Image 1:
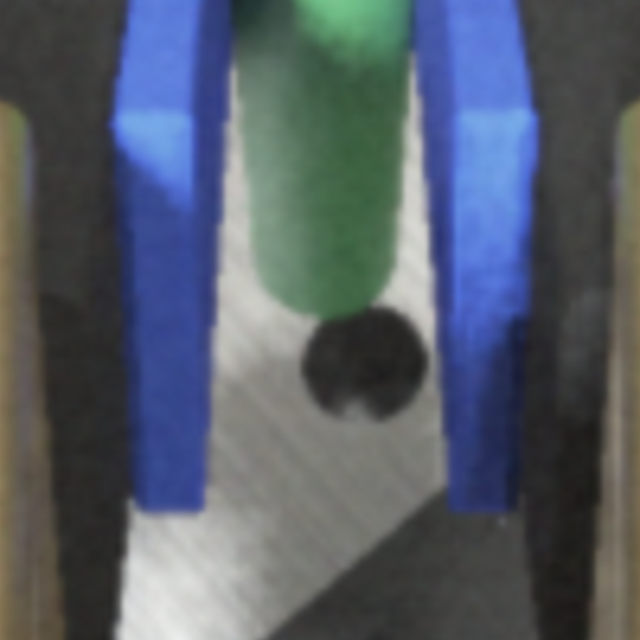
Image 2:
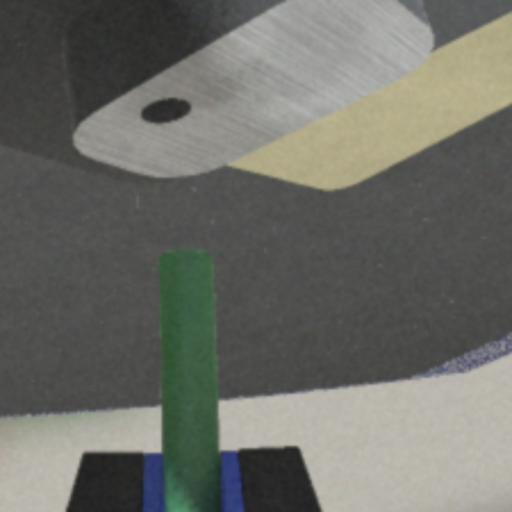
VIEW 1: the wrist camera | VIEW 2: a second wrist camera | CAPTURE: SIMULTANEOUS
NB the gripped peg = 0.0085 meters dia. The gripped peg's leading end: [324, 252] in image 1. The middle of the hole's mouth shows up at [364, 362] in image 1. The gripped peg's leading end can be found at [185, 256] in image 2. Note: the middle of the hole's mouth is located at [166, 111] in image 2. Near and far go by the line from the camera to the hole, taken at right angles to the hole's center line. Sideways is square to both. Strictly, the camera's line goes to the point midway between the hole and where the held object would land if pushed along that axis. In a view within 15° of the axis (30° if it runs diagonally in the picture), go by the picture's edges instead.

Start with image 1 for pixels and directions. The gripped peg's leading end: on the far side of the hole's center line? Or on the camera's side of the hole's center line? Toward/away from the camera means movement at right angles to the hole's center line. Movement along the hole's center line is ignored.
camera's side
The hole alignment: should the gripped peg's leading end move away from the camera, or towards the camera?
away
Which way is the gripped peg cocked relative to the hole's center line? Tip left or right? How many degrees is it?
left, 8 degrees
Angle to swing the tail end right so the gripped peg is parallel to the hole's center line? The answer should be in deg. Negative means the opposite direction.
-8
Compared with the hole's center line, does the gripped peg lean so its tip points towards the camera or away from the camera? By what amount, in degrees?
away, 3 degrees
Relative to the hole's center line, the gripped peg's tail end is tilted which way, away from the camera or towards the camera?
towards
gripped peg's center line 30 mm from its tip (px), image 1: [323, 39]
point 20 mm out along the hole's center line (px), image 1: [321, 266]
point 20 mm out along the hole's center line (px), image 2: [186, 219]
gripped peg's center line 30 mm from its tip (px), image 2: [191, 448]
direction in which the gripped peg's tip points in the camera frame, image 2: [-0.03, -0.92, 0.39]
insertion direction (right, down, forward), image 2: [-0.17, -0.91, 0.38]
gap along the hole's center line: 26.6 mm
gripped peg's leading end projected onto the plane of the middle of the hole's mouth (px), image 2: [158, 107]
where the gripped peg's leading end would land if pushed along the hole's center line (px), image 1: [382, 383]
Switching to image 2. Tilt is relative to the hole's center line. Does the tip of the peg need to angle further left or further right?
Further left
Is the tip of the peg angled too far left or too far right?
Too far right
